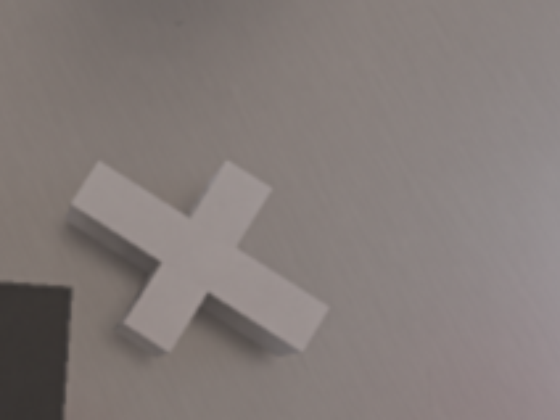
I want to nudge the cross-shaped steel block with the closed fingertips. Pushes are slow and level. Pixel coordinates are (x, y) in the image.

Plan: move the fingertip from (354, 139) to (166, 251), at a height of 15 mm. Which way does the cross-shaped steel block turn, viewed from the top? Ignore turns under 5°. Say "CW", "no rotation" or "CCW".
CCW

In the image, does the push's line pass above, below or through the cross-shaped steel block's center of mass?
Above it
